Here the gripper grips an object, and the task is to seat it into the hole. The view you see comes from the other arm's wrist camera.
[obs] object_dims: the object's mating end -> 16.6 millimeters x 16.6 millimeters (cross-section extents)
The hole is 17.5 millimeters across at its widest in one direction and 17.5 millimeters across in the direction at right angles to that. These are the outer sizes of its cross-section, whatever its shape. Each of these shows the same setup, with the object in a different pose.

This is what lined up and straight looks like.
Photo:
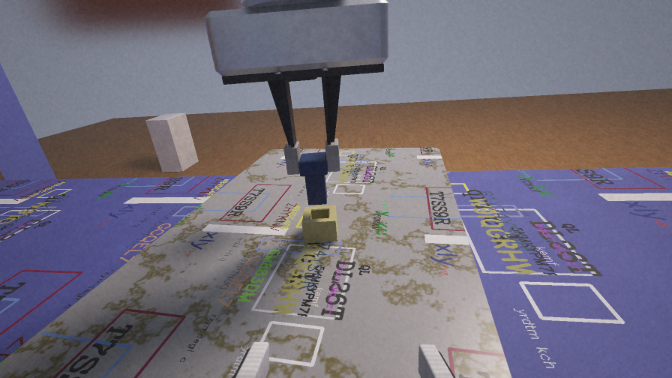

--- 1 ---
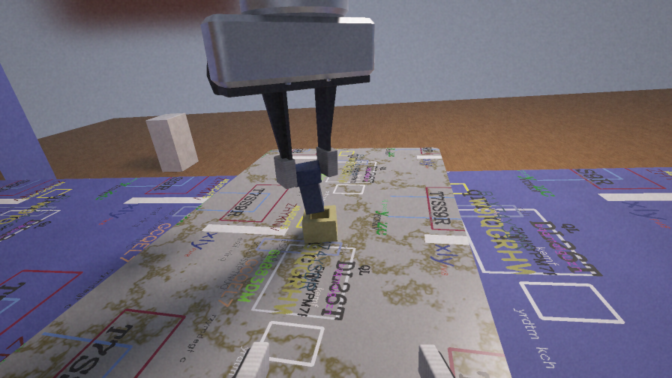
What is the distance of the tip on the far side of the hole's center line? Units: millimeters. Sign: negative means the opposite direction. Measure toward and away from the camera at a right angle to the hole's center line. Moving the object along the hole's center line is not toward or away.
-2.0
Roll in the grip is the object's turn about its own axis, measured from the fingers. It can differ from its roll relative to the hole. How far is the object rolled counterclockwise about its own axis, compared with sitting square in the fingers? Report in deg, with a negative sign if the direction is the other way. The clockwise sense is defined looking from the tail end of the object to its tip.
-31
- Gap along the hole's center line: 6.0 mm

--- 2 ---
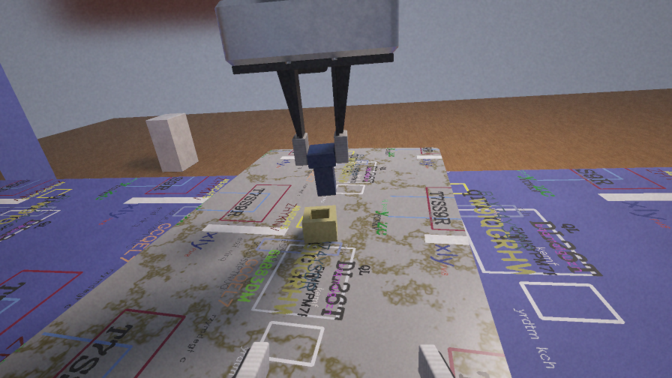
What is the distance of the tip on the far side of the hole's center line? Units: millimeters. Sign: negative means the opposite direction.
4.0
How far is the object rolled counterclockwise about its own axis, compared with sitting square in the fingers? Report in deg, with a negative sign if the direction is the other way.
0
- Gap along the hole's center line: 19.7 mm

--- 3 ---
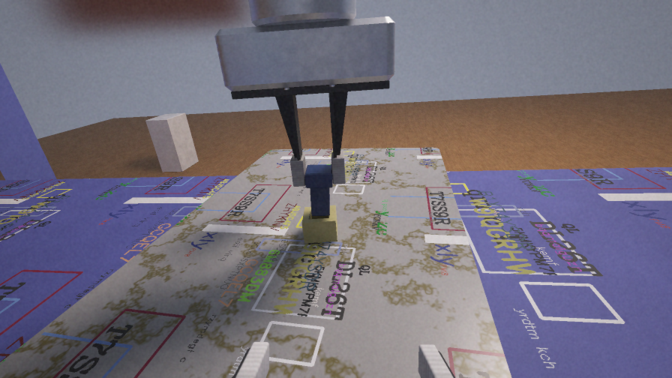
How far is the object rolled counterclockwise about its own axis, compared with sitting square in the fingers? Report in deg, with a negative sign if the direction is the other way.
0
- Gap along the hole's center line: 1.6 mm
